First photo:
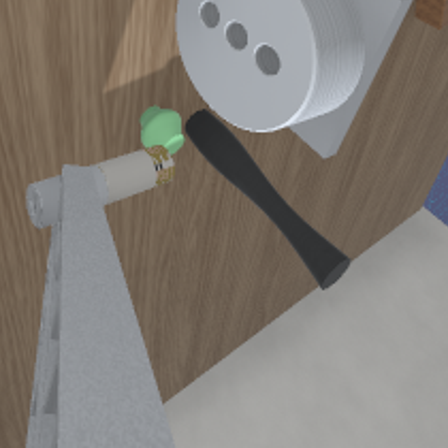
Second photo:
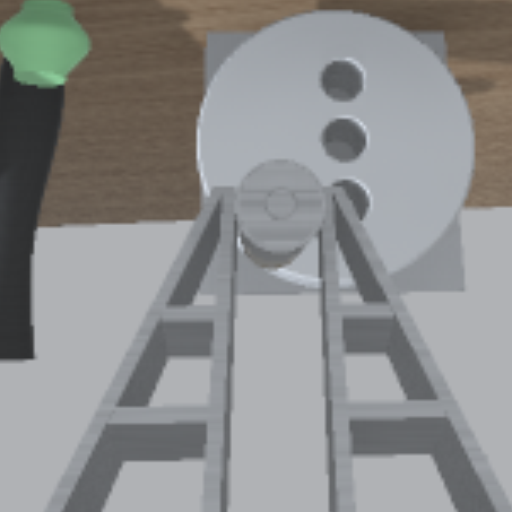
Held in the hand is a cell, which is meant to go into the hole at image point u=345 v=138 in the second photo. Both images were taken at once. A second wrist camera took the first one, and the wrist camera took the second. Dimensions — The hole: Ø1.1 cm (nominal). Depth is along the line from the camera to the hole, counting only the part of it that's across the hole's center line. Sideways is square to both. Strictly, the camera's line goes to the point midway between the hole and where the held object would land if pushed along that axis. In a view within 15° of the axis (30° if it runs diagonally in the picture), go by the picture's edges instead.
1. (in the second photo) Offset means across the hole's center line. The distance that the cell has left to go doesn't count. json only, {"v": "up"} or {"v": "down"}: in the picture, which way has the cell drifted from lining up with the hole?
{"v": "down"}
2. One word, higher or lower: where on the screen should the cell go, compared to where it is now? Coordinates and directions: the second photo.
higher
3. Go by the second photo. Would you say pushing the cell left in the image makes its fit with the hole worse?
Yes
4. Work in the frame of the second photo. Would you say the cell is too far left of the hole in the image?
Yes
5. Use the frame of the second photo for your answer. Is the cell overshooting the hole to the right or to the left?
left
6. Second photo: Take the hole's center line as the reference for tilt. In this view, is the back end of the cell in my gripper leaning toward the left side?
No
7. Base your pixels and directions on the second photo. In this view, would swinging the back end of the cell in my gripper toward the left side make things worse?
No
